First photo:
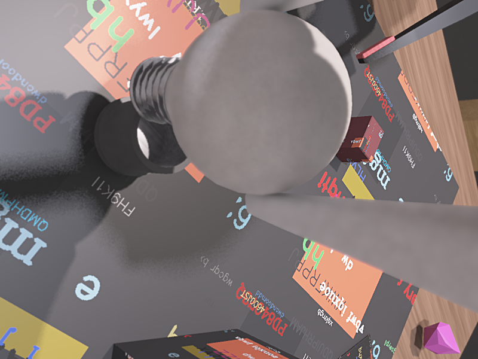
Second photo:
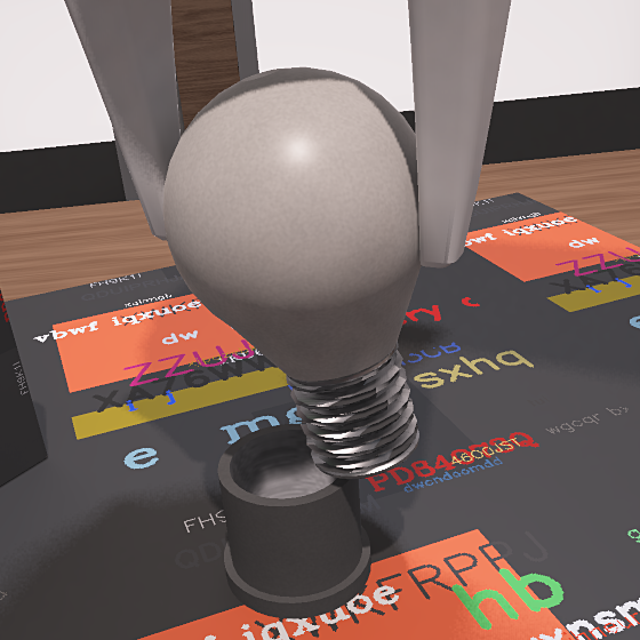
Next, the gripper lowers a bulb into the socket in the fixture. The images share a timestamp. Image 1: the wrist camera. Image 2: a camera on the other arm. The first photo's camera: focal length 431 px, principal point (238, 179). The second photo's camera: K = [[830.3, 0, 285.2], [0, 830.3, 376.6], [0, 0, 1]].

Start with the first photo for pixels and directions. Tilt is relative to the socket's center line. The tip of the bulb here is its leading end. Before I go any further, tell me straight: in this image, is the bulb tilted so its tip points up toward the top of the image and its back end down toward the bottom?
Yes

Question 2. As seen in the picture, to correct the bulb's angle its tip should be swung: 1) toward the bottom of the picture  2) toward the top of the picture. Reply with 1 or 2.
1

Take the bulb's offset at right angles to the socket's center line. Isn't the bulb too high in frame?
Yes

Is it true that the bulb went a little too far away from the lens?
No

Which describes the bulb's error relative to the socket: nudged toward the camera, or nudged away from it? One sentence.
It's nudged toward the camera.
